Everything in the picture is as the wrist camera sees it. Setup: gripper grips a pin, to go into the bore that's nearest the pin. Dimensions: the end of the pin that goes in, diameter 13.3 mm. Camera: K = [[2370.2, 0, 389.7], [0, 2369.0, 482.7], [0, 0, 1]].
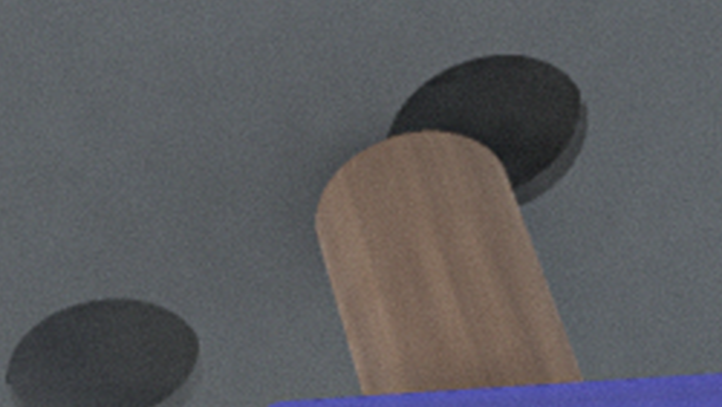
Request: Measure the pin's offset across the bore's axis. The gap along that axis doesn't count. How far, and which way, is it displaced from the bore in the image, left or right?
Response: 6 mm left
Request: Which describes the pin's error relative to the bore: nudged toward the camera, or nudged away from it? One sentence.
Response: It's nudged away from the camera.
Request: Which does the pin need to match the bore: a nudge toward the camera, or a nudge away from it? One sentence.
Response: It needs a nudge toward the camera.
